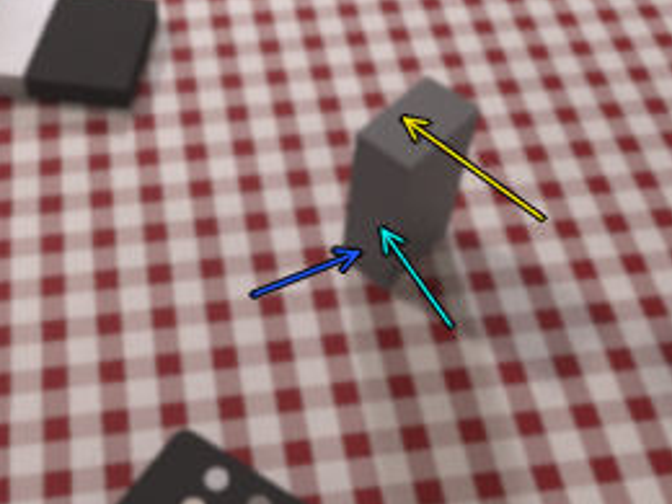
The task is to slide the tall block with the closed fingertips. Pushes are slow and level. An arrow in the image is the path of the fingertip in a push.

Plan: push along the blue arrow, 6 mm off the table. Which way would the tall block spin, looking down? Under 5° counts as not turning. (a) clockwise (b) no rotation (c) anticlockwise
b
